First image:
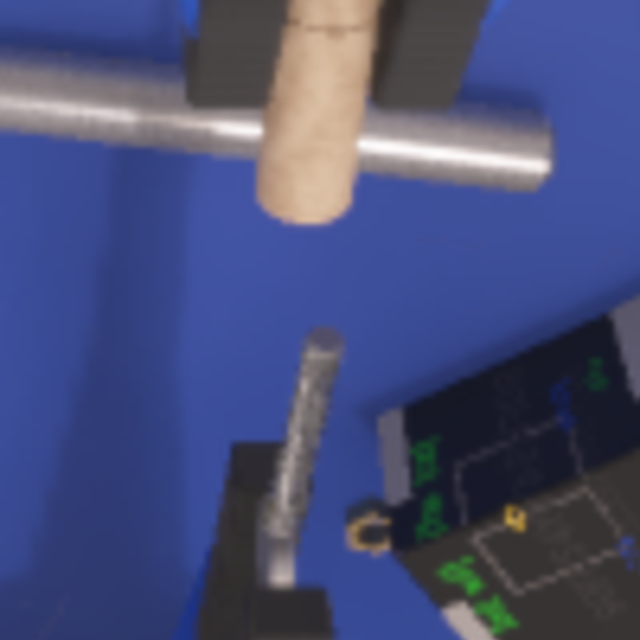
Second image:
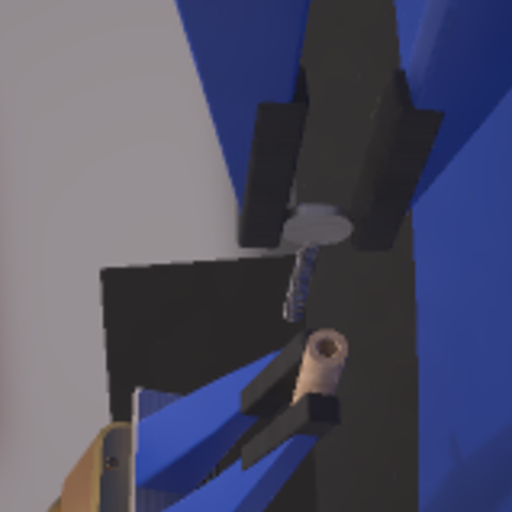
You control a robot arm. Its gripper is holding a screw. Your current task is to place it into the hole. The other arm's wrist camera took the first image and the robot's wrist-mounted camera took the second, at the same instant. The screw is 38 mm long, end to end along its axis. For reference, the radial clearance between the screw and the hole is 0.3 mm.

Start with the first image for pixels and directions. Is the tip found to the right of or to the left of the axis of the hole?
right
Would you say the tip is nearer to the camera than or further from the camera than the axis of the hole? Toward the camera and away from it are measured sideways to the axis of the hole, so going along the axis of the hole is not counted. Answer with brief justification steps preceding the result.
The first image: tip at (325, 339), hole at (303, 192)
The second image: tip at (291, 314), hole at (327, 347)
Let g be the gap along the axis, d the offset away from the first image's camera, and s the offset to the right in the first image
s ≈ 4.2 mm
In the first image it looks 13.7 mm out along the axis: 0.79 g - 0.61 d + 0.01 s = 13.7
In the second image it looks 4.7 mm out along the axis: 0.51 g + 0.46 d + 0.73 s = 4.7
Solving: g = 10.8 mm, d = -8.4 mm
Answer: nearer
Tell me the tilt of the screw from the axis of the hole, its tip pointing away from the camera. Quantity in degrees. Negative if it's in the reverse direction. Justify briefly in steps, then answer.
Tip at (325, 339)
30 mm back along its center line: (279, 531)
If it were straight, that would be at (291, 536)
The difference has a component of 3.3 px further from the camera
At about 6.92 px/mm, that's 3.3 / 6.92 = 0.5 mm
Its tail end leans asin(0.5 / 30) = 1° that way, so its tip points nearer to the camera
Answer: -1
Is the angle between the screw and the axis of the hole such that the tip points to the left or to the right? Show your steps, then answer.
Tip at (325, 339)
30 mm back along its center line: (279, 531)
If it were straight, that would be at (291, 536)
The difference has a component of 13.0 px to the left
At about 9.08 px/mm, that's 13.0 / 9.08 = 1.4 mm
Its tail end leans asin(1.4 / 30) = 3° that way, so its tip points to the right
Answer: right
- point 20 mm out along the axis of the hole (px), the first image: (283, 342)
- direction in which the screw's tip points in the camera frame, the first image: [0.05, -0.77, -0.64]
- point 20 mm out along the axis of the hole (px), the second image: (341, 299)
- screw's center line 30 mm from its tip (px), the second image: (313, 234)
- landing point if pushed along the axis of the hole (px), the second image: (286, 338)
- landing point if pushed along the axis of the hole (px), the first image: (338, 254)
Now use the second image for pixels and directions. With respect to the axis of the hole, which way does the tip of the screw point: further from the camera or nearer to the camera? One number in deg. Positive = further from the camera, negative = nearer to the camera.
2
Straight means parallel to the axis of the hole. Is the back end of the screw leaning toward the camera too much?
Yes
